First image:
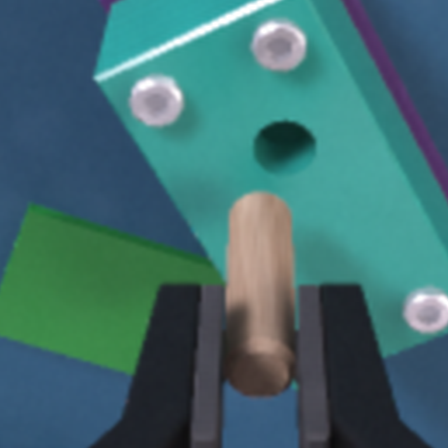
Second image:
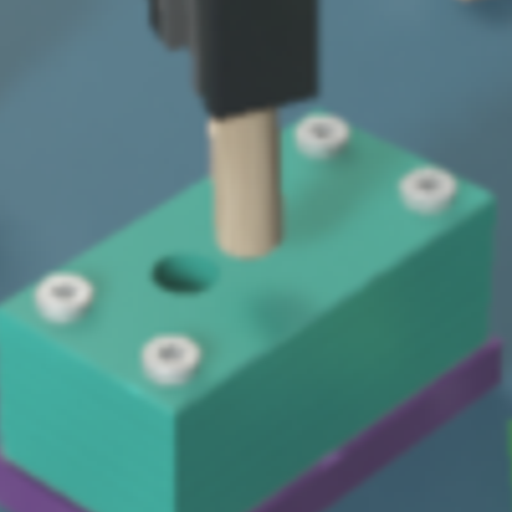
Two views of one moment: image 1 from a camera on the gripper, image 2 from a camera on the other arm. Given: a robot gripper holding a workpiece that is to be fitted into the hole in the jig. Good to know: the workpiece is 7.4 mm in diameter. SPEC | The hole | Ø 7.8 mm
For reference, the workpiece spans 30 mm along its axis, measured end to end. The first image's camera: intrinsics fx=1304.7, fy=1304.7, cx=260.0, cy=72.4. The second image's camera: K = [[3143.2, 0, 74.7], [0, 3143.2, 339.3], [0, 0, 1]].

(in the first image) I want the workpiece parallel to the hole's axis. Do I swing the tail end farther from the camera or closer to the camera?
Farther
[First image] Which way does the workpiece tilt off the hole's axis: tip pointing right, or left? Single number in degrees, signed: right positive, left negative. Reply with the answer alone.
0
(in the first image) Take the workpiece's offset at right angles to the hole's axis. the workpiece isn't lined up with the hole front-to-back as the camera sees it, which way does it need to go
forward, toward the camera
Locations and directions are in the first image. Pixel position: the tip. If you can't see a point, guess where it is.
(260, 215)
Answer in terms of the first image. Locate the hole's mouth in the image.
(284, 148)
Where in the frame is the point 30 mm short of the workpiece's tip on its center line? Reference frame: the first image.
(260, 373)
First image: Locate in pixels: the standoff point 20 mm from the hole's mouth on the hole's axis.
(287, 244)
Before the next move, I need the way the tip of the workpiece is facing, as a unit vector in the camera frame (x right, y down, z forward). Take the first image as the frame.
[0.00, -0.42, 0.91]
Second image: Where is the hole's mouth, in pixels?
(185, 273)
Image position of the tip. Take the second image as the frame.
(250, 243)
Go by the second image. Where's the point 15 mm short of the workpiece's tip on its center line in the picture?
(245, 130)
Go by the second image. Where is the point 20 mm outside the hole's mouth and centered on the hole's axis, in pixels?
(183, 123)
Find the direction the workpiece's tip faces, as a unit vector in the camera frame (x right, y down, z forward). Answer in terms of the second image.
[0.07, 0.78, 0.62]
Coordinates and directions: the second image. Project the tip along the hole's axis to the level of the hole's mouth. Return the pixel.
(250, 276)
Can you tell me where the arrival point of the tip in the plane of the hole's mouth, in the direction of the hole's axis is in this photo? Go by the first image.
(260, 194)
